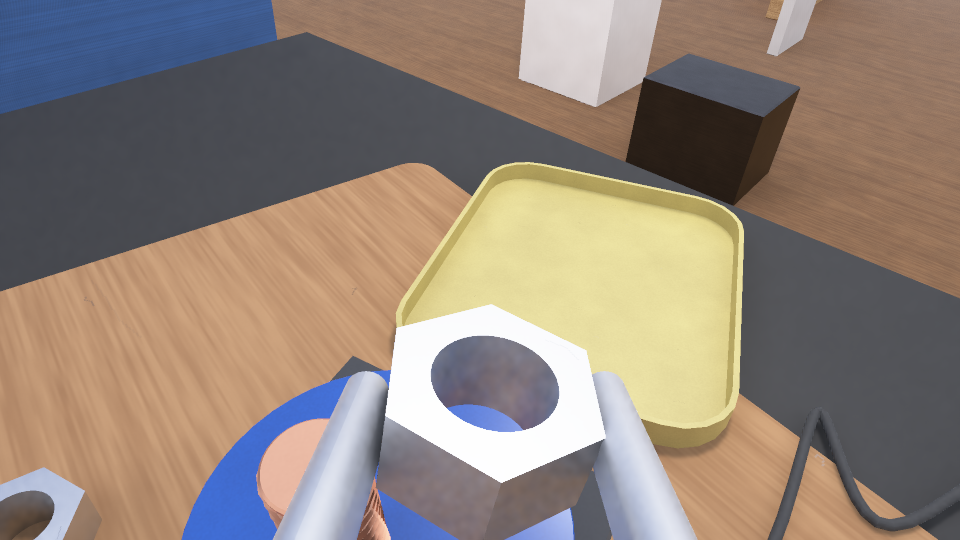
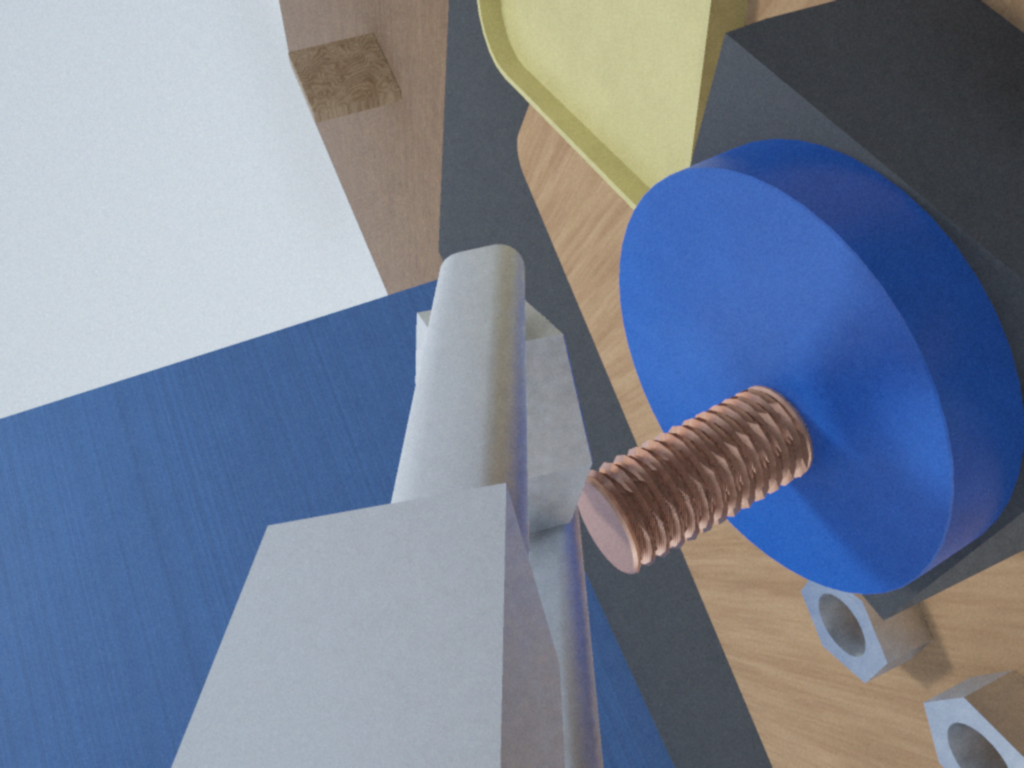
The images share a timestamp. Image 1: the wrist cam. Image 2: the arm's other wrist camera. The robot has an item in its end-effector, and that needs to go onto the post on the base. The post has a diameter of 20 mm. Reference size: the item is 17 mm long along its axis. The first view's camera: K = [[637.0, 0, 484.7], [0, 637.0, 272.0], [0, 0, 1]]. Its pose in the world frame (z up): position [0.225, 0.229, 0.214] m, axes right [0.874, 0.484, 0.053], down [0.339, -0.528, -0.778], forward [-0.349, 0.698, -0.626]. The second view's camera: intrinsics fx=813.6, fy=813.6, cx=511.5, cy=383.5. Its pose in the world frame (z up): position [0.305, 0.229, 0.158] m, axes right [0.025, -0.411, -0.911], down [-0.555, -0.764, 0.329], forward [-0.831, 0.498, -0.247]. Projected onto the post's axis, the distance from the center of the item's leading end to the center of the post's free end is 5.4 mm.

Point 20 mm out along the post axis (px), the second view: [506, 580]
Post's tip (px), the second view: [603, 526]
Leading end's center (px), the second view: [546, 407]

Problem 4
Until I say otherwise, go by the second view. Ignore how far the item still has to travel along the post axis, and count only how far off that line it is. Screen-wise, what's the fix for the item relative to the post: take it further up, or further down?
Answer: Take it further down on the screen.

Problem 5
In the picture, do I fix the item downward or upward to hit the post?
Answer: Fix it downward in the picture.
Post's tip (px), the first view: [312, 463]

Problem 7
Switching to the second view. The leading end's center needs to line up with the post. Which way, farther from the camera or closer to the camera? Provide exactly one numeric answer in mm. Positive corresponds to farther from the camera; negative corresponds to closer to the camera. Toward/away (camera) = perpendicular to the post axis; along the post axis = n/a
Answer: 18.7

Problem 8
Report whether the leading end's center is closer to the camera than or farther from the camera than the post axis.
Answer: Closer
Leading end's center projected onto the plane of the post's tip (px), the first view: [476, 466]
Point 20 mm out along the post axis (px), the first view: [288, 397]
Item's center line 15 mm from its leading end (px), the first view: [493, 388]
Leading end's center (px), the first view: [476, 450]
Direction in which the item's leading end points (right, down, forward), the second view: [0.94, -0.20, 0.27]
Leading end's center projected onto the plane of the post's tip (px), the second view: [574, 393]
